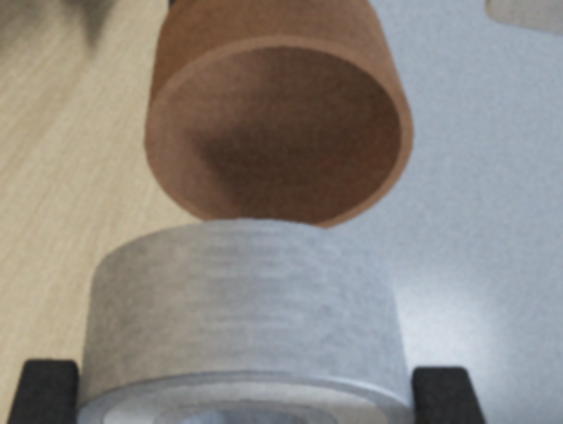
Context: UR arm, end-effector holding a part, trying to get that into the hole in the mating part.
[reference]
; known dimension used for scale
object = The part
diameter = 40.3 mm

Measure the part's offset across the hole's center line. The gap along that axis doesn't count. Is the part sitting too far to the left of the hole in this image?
Yes
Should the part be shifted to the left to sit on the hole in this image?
No
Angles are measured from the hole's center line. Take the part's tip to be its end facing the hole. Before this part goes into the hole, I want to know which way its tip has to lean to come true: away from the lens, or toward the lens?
Away from the lens
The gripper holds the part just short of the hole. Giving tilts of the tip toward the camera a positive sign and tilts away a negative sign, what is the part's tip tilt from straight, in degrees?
+14°
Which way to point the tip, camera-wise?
Away from the camera.
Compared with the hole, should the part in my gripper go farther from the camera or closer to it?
It should go closer to the camera.
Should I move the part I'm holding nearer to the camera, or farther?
I should move it nearer.
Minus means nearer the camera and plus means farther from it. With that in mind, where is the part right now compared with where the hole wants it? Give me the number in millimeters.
+1.4 mm
